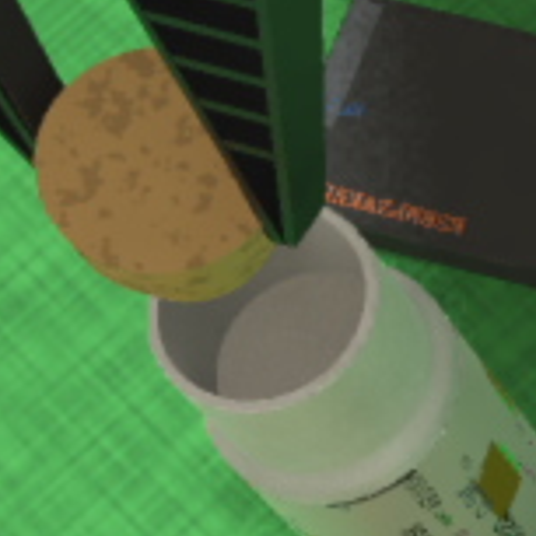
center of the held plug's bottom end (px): (190, 221)
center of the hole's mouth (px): (261, 302)
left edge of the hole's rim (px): (157, 303)
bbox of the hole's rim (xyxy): [157, 205, 365, 400]
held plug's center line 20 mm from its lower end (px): (166, 170)
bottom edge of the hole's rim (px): (249, 400)
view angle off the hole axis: 28.6°
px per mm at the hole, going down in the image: 6.8
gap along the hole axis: 29 mm
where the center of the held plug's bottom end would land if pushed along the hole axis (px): (261, 302)
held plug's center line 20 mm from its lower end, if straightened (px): (135, 160)
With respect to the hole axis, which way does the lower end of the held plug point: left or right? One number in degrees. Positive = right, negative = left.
-11.2
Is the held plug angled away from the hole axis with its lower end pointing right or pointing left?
left
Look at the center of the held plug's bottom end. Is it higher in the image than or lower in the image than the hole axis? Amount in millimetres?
0 mm
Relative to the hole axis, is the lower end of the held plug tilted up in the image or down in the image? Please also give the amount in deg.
up, 3.7°
